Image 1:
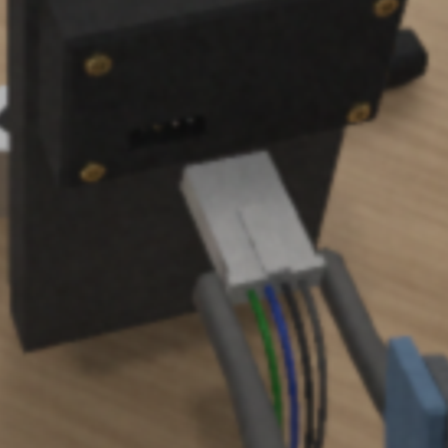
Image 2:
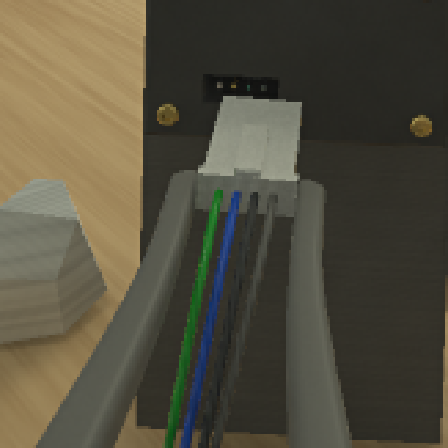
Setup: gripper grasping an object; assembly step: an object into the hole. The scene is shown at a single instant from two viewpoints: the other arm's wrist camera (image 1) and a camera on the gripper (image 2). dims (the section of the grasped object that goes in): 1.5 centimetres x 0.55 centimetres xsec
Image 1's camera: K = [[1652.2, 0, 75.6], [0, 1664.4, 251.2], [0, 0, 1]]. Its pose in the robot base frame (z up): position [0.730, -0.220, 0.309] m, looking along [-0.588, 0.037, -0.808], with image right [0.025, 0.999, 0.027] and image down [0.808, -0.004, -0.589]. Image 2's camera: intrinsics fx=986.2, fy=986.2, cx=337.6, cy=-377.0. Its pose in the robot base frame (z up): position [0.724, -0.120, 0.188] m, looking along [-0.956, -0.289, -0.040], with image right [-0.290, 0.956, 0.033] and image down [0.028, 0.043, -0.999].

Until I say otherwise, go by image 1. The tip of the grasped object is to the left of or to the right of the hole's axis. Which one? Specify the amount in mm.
5.9 mm right
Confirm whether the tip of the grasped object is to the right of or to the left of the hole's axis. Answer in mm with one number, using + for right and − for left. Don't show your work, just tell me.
5.9
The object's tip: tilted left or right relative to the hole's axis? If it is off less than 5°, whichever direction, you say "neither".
neither
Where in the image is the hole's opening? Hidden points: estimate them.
[170, 132]
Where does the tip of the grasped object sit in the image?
[223, 168]
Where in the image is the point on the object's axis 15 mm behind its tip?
[253, 235]
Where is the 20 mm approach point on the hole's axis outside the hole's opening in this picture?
[207, 219]
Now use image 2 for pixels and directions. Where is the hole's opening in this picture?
[240, 90]
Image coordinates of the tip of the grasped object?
[261, 112]
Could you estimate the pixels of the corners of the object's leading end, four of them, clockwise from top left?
[223, 95], [302, 101], [300, 129], [221, 123]
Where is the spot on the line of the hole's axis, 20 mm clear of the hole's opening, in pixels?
[226, 146]
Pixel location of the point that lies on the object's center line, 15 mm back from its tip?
[253, 158]
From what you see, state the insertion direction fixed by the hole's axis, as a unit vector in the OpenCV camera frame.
[0.03, -0.04, 1.00]
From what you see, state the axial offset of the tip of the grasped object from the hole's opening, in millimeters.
11.7
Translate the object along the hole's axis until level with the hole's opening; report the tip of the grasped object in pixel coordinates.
[267, 81]
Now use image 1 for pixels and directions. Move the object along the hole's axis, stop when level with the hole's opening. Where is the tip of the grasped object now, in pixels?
[200, 118]
